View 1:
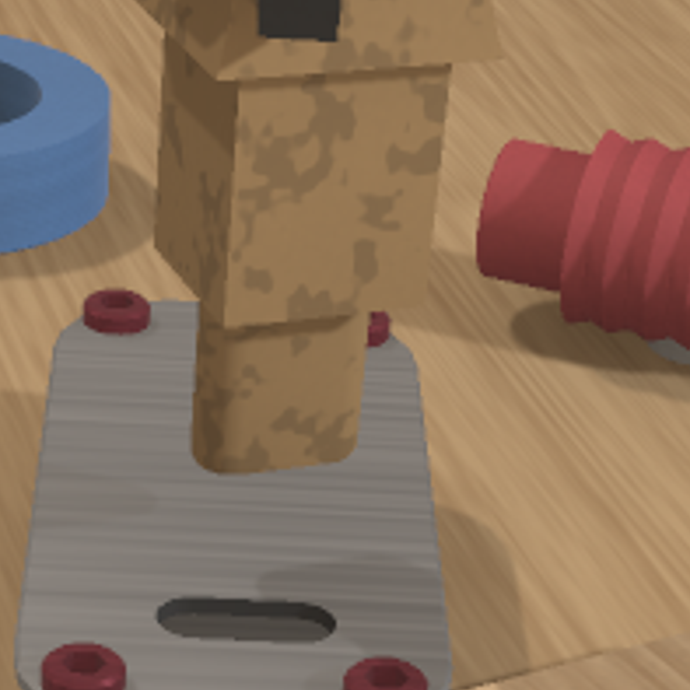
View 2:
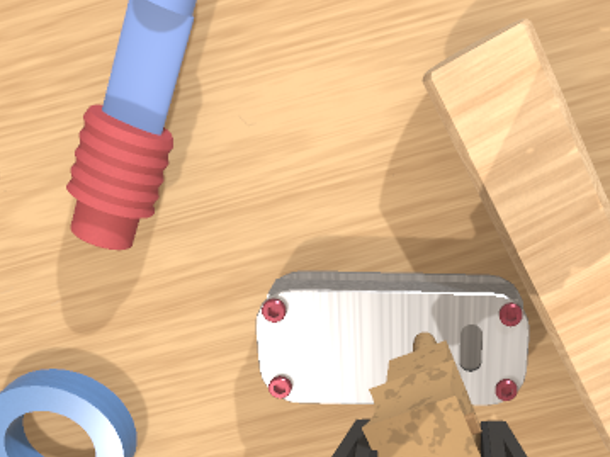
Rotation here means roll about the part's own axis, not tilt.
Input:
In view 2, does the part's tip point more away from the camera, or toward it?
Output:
Away

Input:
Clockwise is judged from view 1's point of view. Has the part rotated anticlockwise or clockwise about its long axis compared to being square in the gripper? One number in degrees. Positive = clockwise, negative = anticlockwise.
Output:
-22
